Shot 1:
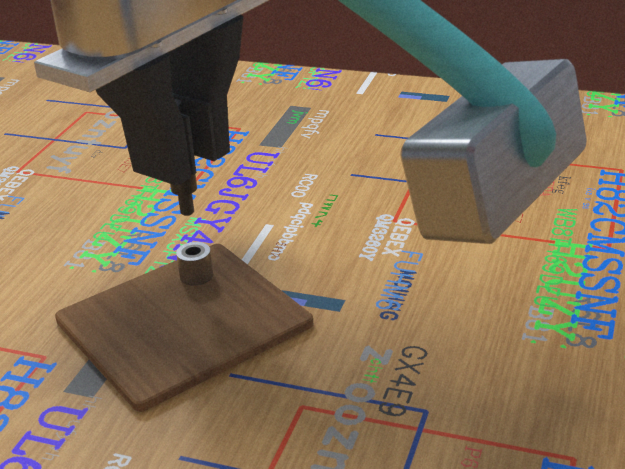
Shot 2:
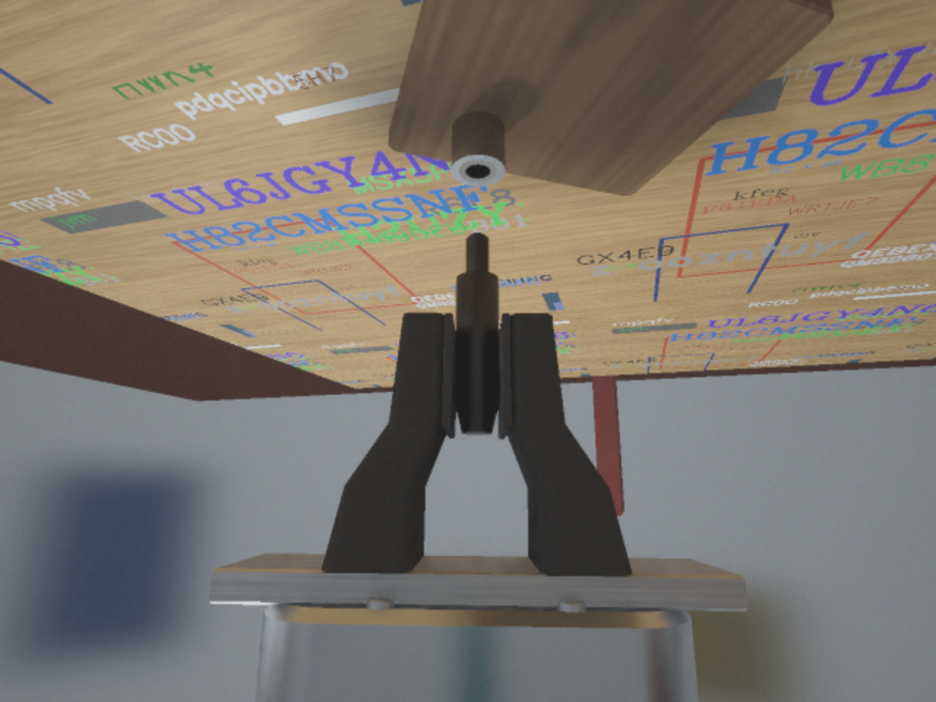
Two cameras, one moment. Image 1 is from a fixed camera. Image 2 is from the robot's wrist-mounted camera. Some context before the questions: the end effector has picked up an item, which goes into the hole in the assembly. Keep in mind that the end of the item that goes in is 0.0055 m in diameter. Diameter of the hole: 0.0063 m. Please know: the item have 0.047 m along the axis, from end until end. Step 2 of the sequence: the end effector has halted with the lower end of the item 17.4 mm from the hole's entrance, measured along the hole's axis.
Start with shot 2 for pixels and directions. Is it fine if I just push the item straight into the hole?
Yes. It's lined up and straight, so push it straight in.
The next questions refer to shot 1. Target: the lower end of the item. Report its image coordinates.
x=187, y=213
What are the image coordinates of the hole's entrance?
x=193, y=251
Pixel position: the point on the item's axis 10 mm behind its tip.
x=184, y=191
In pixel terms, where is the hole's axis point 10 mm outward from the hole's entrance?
x=190, y=229
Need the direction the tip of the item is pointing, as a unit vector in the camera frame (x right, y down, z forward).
[0.05, 0.84, 0.54]
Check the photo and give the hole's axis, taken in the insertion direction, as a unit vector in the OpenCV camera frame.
[0.05, 0.84, 0.54]
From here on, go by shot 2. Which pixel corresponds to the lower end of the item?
x=477, y=236
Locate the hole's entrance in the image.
x=477, y=171
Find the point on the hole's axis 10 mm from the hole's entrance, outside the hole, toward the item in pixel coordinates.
x=477, y=207
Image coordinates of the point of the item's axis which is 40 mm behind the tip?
x=477, y=402
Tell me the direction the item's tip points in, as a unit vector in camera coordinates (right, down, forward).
[0.01, -0.97, 0.25]
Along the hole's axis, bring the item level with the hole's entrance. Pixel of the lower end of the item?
x=477, y=171
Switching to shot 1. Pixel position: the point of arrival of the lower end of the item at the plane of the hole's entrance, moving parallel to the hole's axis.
x=192, y=251
